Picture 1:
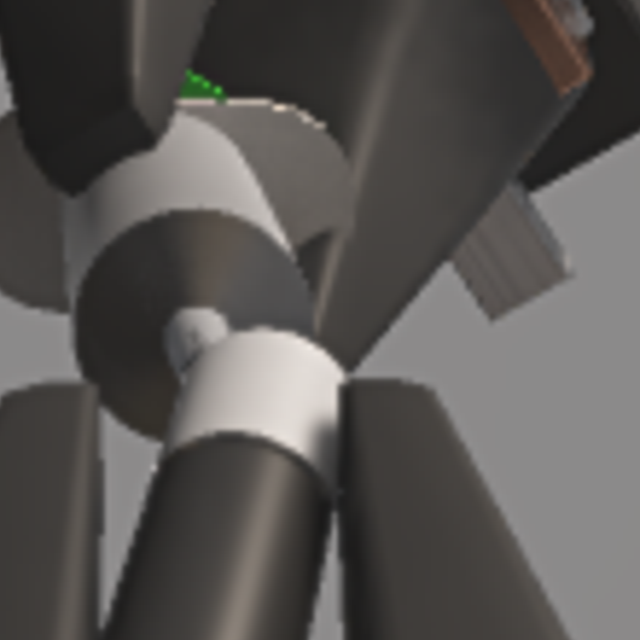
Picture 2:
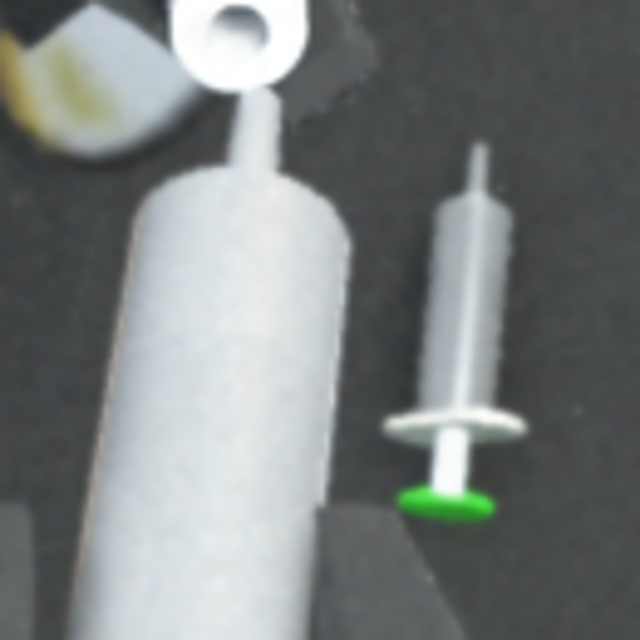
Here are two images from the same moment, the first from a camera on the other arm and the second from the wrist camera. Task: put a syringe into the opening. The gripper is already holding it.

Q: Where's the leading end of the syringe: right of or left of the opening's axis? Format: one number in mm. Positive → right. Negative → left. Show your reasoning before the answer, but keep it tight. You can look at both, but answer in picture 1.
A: Leading end at (208, 377), opening at (268, 404)
Gap along the axis ≈ 3.9 mm
Pushed straight in, it lands at (197, 411)
Its miss has a component of 65.9 px left
Scale that way ≈ 18.44 px/mm
Offset = 65.9 / 18.44 = 3.6 mm
=> -3.6
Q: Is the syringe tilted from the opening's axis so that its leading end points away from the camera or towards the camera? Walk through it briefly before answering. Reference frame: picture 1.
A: Leading end at (208, 377)
50 mm back along its center line: (163, 223)
If it were straight, that would be at (313, 35)
The difference has a component of 203.7 px away from the camera
At about 12.68 px/mm, that's 203.7 / 12.68 = 16.1 mm
Its tail end leans asin(16.1 / 50) = 19° that way, so its leading end points towards the camera
=> towards
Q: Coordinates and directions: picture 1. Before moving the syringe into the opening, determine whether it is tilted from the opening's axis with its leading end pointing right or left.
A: right
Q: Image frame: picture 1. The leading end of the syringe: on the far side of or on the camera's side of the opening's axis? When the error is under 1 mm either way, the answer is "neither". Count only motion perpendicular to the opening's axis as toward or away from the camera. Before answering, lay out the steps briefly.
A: Picture 1: leading end at (208, 377), opening at (268, 404)
Picture 2: leading end at (259, 103), opening at (237, 33)
Let g be the gap along the axis, d the offset away from picture 1's camera, and s the offset to the right in picture 1
s ≈ -3.6 mm
In picture 1 it looks 0.6 mm out along the axis: 0.51 g - 0.86 d - 0.02 s = 0.6
In picture 2 it looks 5.0 mm out along the axis: 0.42 g + 0.63 d - 0.66 s = 5.0
Solving: g = 3.8 mm, d = 1.6 mm
=> far side
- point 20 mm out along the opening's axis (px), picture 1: (311, 241)
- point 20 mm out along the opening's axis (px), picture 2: (245, 164)
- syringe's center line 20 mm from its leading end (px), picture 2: (231, 319)
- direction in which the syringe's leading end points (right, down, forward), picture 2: [0.10, -0.79, 0.61]
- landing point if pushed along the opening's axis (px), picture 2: (258, 79)
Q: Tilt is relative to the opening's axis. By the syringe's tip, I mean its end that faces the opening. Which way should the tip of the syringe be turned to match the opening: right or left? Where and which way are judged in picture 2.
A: Left
